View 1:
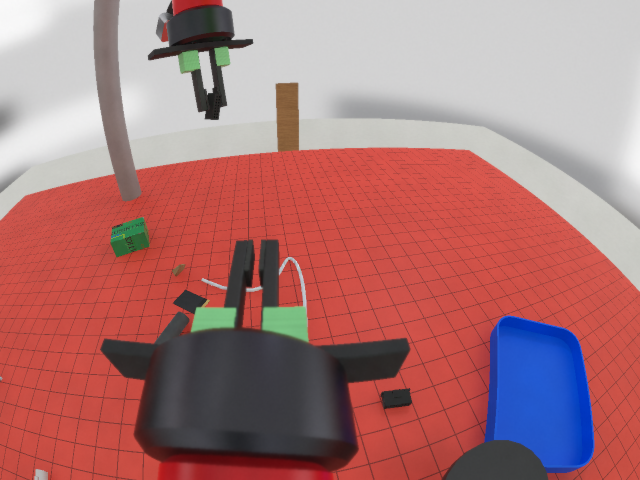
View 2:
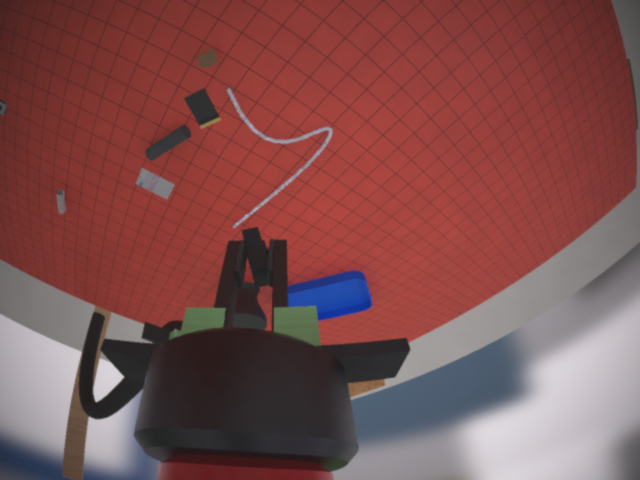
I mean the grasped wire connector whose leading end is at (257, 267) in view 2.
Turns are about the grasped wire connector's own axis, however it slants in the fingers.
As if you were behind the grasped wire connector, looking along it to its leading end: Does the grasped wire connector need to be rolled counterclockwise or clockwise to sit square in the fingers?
Clockwise
